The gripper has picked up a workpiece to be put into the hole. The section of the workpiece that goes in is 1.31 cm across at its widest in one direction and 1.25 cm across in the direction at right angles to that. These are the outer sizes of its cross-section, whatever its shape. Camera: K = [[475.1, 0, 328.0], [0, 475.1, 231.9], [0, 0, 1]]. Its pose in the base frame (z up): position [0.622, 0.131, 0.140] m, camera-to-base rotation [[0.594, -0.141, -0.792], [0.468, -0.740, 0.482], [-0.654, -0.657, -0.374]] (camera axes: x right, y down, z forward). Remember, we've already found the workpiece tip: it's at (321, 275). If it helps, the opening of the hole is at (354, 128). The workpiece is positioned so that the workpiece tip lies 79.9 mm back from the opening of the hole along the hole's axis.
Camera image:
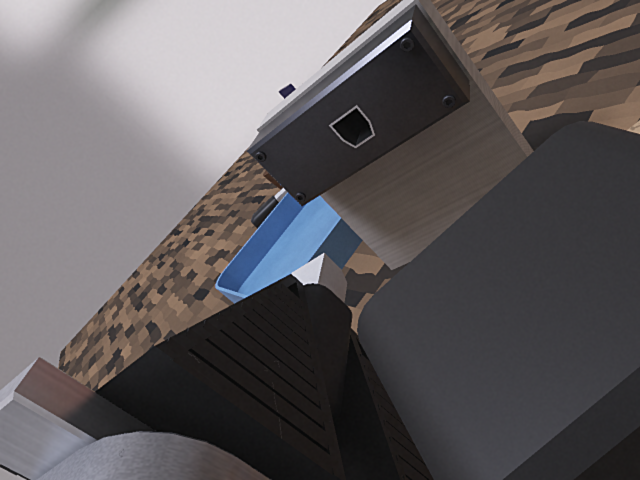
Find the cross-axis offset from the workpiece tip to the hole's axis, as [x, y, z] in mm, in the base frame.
[0.1, 0.0, 7.3]
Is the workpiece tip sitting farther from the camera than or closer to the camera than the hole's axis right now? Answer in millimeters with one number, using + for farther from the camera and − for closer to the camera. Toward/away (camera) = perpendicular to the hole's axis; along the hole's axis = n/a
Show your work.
Tip at (321, 275), hole at (354, 128)
Gap along the axis ≈ 79.9 mm
Pushed straight in, it lands at (364, 141)
Its miss has a component of 8.7 px farther from the camera
Scale that way ≈ 2.13 px/mm
Offset = 8.7 / 2.13 = 4.1 mm
Answer: 4.1
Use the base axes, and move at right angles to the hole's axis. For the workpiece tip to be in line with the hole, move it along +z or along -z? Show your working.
Move right ≈ -6.1 mm, along [0.51, 0.20, -0.83]
Move farther from the camera ≈ -4.1 mm, along [-0.78, -0.31, -0.55]
z: -6.1 × -0.83 + -4.1 × -0.55 = 7.3 mm
Answer: +z
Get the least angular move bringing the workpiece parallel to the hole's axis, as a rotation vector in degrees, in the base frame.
[0, 0, -7]
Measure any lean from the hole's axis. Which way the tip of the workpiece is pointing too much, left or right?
It points too much to the left.
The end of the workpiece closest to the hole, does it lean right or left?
It leans left.
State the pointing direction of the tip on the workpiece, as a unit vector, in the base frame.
[-0.48, 0.88, 0.00]
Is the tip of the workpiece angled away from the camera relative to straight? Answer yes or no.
yes
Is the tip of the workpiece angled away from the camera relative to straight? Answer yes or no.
yes
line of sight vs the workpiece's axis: 42°
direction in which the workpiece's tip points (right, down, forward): [0.13, -0.58, 0.80]
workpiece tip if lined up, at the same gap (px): (305, 260)
